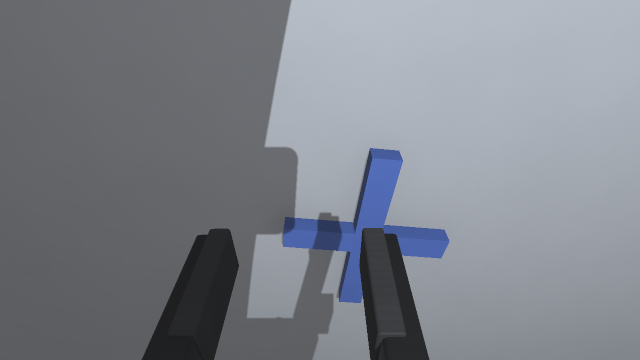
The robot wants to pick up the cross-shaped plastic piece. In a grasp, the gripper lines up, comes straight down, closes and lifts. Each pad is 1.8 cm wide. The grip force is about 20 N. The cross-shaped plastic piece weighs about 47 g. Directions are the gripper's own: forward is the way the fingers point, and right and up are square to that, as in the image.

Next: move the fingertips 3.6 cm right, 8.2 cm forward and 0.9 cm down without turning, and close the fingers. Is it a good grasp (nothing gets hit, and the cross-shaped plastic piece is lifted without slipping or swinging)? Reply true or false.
true
